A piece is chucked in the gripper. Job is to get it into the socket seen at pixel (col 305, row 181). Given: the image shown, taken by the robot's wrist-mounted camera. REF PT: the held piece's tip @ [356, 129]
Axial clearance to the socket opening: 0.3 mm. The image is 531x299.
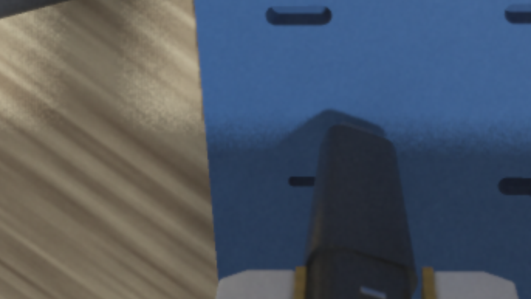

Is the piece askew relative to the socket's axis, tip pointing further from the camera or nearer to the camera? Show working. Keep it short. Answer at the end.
If it were straight, the piece would be seen about 25° from end-on
It's seen about 31° from end-on
Its tail end leans 31 - 25 = 6° further from the camera, so its tip points nearer to the camera
=> nearer

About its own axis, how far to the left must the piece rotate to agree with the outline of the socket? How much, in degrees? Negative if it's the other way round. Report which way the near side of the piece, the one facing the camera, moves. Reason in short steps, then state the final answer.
Across its tip, its midline runs from [340, 123] to [373, 134]
Matched to the socket, that would run from [339, 129] to [374, 128]
So it's rolled about 21° to the right
=> +21

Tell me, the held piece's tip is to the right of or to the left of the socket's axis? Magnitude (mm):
right, 5.2 mm

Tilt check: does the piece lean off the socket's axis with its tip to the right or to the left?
left

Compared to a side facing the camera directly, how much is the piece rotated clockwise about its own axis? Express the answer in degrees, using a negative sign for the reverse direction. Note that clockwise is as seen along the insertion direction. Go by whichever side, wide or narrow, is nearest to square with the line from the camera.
+21

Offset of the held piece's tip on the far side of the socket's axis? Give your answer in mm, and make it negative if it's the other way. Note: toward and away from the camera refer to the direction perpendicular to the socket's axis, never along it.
-8.9

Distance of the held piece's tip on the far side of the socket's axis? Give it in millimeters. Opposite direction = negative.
-8.9

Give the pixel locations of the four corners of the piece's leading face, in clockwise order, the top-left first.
[341, 120], [375, 130], [371, 137], [338, 127]

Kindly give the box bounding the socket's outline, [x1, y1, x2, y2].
[287, 176, 324, 186]

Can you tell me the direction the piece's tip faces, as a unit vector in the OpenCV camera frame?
[0.09, -0.45, 0.89]

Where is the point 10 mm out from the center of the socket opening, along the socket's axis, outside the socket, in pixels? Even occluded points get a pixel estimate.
[297, 221]

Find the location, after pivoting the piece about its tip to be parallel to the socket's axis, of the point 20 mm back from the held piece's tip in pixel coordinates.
[346, 209]

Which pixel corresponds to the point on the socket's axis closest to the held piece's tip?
[305, 182]

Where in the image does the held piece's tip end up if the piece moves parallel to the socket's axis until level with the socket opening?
[357, 128]
